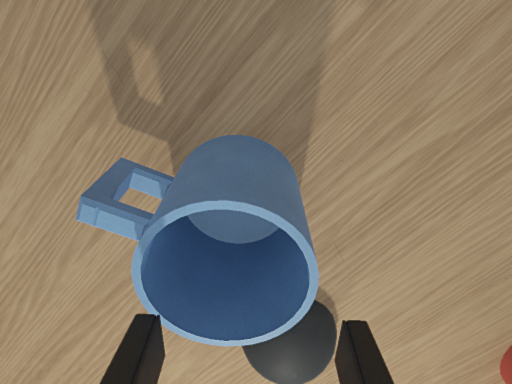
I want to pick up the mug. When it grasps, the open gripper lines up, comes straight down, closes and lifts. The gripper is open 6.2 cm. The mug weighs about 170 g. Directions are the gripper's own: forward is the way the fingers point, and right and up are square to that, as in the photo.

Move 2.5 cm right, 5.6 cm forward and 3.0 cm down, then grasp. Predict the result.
A finger hits the mug on the way in.
